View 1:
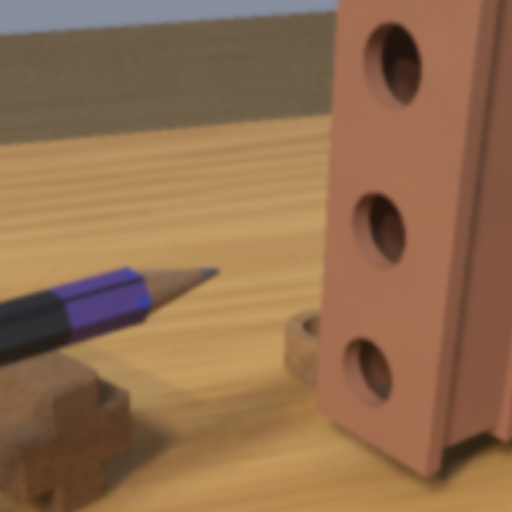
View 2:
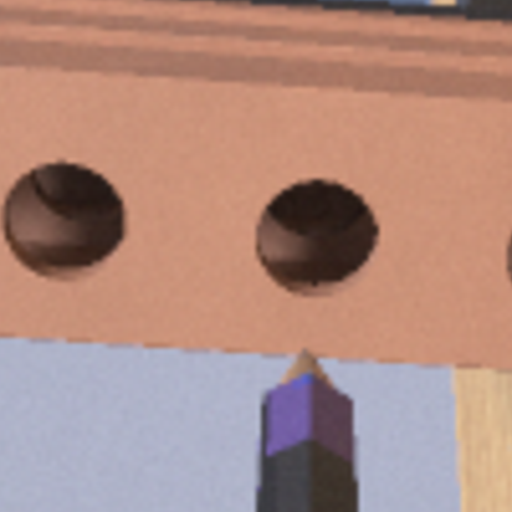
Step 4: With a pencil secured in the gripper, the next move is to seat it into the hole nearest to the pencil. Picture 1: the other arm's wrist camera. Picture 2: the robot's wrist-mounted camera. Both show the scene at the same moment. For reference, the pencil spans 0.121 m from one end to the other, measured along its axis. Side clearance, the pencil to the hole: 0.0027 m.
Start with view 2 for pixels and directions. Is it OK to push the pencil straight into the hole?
Yes. It's lined up and straight, so push it straight in.

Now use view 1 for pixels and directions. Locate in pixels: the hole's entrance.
[378, 231]

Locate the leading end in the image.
[218, 270]

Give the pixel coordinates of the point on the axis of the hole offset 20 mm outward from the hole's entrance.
[300, 254]

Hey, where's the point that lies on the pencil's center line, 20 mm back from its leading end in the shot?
[124, 298]

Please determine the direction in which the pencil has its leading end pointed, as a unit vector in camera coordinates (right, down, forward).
[0.81, -0.32, 0.49]

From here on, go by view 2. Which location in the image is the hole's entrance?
[317, 239]

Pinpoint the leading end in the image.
[305, 353]

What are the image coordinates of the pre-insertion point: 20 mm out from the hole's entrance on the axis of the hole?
[318, 293]

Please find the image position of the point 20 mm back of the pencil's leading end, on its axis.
[305, 429]

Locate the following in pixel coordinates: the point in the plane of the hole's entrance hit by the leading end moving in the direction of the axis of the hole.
[305, 239]

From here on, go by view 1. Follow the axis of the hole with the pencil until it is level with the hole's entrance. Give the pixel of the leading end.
[378, 223]
